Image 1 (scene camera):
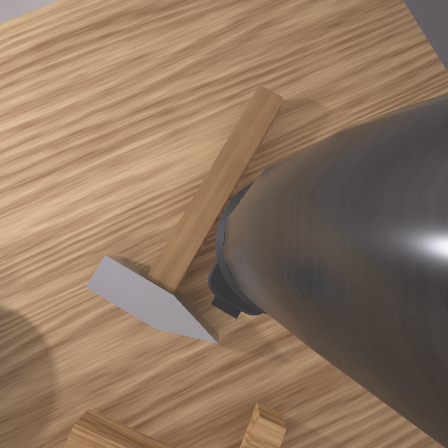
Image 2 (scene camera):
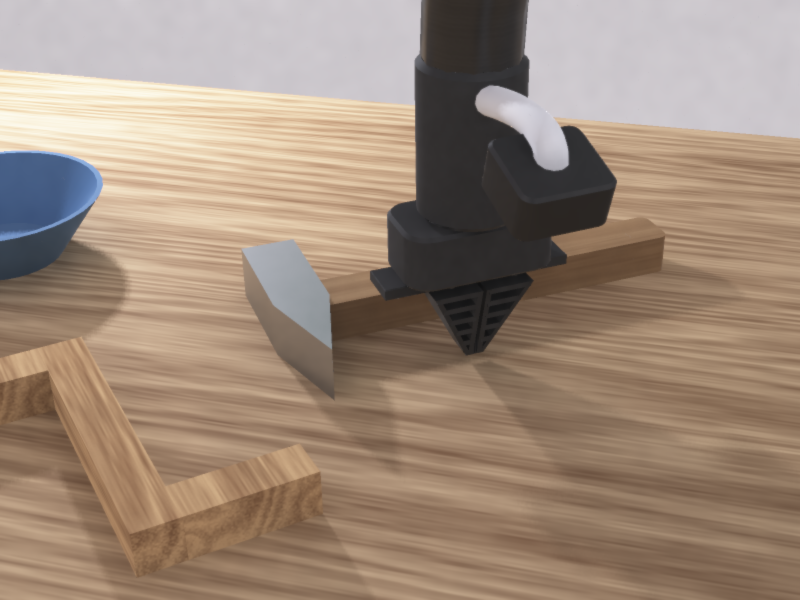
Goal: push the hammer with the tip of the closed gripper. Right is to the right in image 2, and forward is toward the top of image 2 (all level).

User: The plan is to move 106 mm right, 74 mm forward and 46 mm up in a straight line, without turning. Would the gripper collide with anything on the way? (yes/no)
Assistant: no
